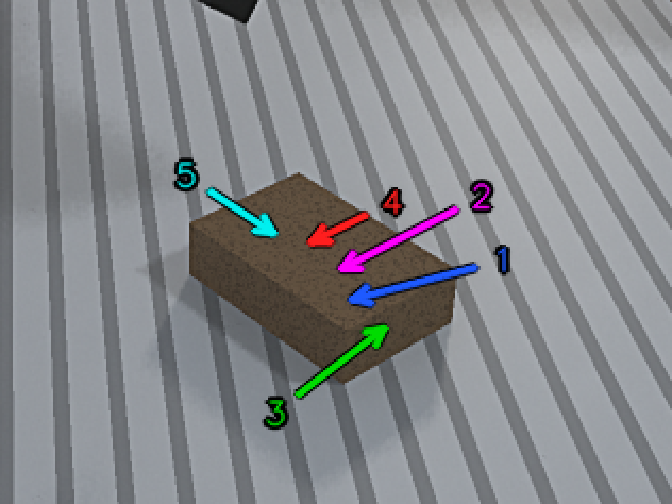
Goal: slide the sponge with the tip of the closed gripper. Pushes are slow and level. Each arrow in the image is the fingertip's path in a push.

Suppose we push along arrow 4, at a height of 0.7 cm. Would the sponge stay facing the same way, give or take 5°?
No.
